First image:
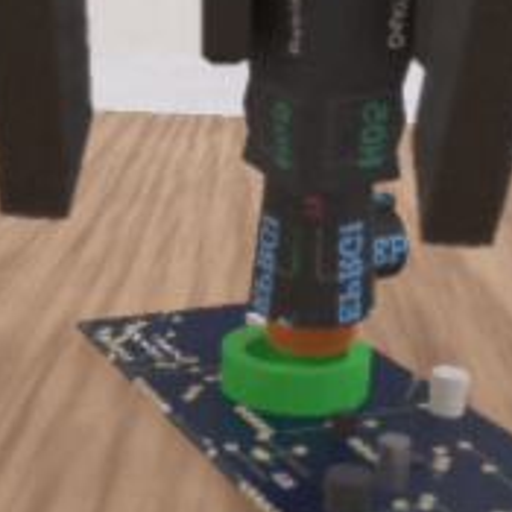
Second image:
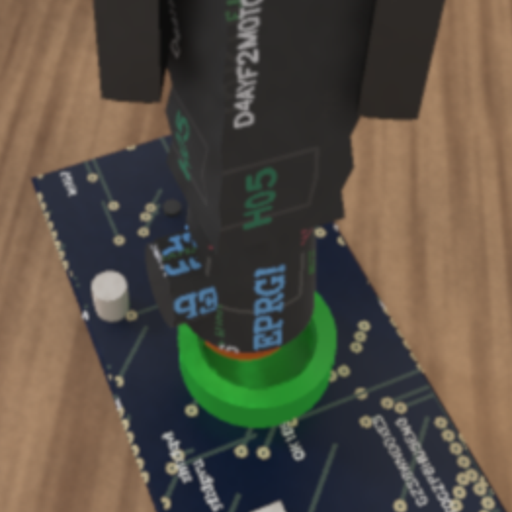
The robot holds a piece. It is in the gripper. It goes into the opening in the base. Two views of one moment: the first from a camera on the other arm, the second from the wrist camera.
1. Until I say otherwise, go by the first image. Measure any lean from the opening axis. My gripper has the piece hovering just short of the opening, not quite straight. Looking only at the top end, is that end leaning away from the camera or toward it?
Toward the camera.
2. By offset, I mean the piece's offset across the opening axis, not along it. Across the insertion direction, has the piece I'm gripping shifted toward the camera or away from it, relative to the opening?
It has shifted toward the camera.
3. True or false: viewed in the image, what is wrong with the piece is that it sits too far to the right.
True
